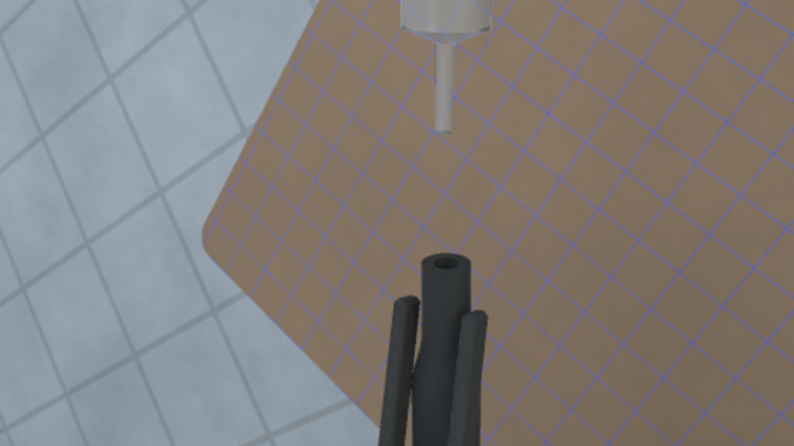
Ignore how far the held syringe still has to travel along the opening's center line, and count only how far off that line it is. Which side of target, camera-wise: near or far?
Near.
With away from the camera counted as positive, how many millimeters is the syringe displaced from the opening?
-31 mm
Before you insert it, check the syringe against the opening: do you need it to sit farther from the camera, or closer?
Farther
